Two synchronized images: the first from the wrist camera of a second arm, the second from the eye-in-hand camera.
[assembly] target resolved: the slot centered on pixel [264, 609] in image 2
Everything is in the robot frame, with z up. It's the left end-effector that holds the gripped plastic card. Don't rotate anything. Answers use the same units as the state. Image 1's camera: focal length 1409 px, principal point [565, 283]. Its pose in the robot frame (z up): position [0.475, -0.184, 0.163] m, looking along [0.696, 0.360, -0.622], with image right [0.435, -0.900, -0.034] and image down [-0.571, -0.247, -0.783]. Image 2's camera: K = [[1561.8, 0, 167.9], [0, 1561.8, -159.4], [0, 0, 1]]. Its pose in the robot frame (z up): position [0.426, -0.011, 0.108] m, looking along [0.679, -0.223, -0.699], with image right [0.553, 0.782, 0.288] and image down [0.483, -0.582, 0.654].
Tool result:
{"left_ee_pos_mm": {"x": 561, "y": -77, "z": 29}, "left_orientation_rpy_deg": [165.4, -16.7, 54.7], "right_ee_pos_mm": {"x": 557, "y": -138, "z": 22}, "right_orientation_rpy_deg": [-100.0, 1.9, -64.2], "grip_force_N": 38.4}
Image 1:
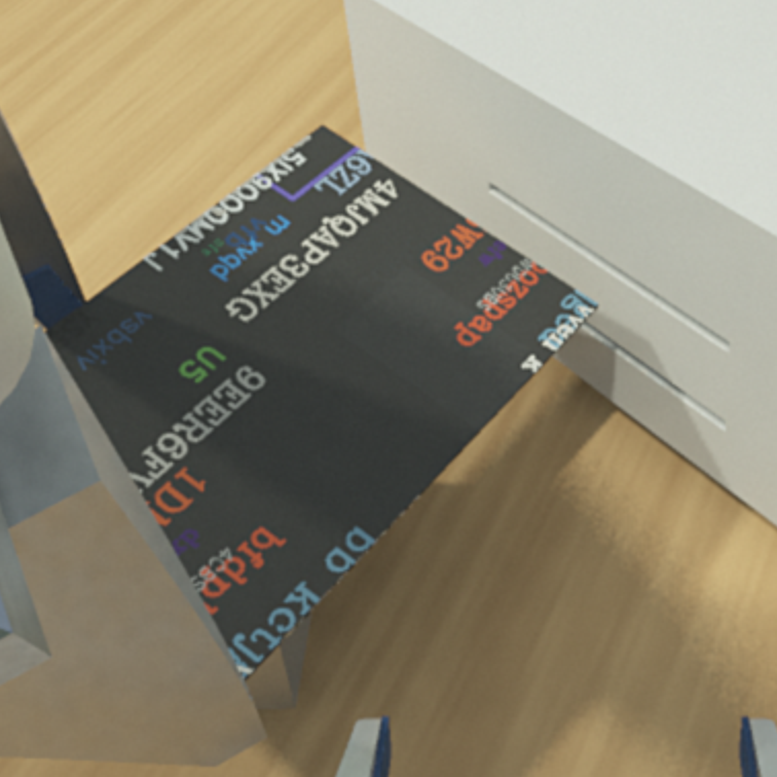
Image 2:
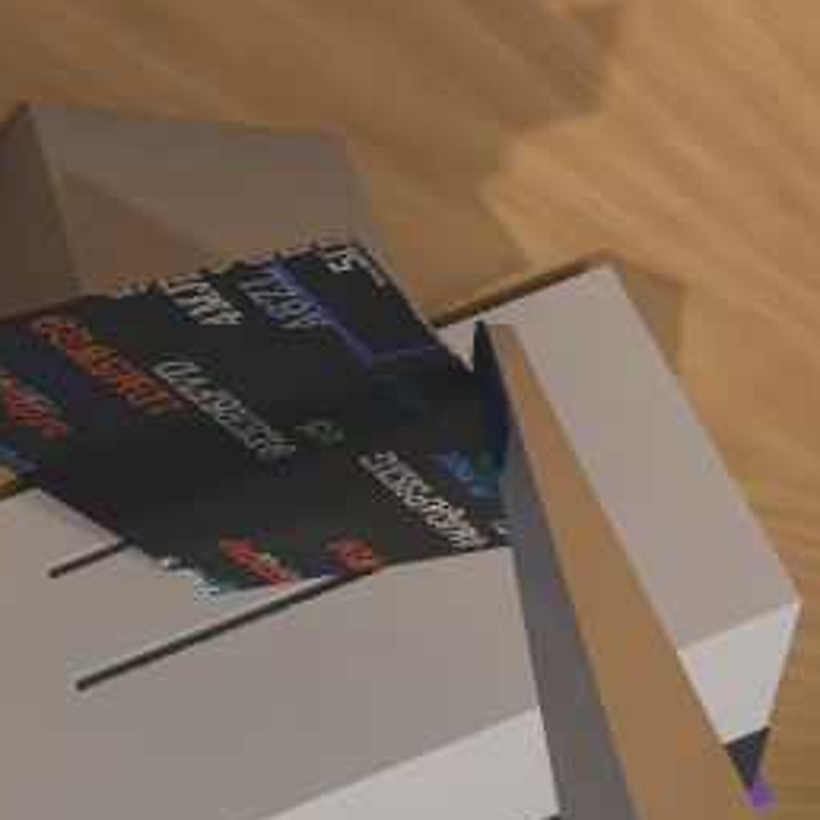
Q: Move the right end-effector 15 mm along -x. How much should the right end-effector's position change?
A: {"x": -15, "y": 0, "z": 0}

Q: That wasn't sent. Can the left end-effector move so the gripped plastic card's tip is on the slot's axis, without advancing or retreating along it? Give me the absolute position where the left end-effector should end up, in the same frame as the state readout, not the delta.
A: {"x": 553, "y": -95, "z": 24}
